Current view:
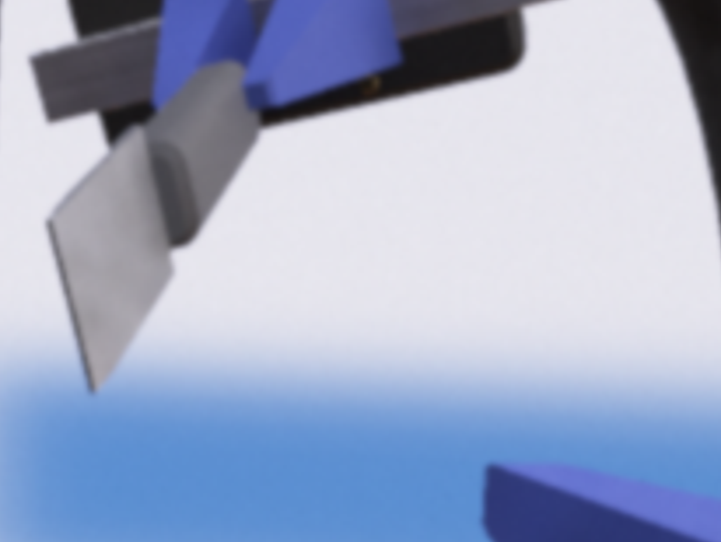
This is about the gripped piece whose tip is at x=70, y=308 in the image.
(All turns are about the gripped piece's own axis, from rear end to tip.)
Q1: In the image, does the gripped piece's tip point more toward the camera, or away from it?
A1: Toward
